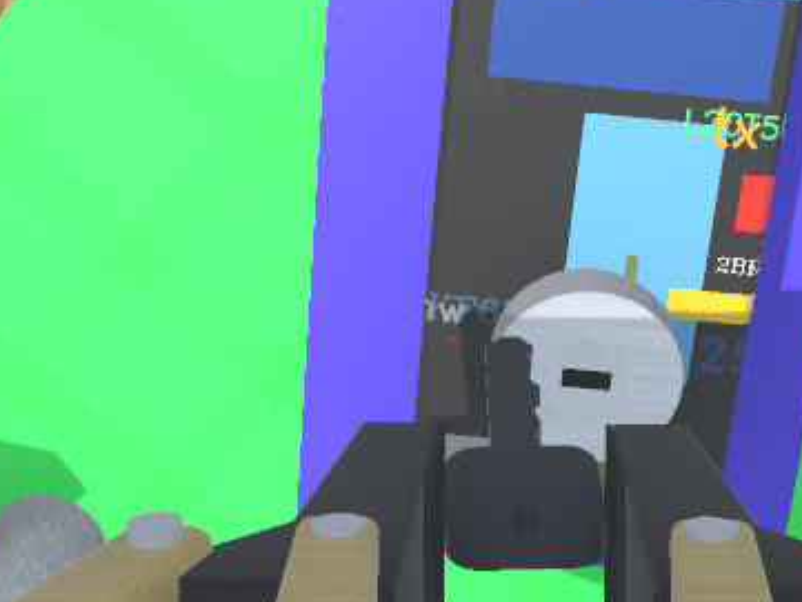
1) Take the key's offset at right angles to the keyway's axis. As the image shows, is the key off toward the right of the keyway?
No

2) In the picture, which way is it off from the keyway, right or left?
left

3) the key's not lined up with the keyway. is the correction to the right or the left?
to the right

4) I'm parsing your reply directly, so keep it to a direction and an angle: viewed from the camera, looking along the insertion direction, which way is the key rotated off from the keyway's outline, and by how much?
counterclockwise 6°

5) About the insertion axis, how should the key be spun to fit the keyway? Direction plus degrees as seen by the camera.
CW 6°

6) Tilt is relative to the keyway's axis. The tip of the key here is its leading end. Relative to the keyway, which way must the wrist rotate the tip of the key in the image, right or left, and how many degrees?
Right, 3 degrees

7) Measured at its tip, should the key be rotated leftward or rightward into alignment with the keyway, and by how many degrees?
Rightward, 3°

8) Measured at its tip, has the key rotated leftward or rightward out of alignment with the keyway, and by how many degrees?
Leftward, 3°

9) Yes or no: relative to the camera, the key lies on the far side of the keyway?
No

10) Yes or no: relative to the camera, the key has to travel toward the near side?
No
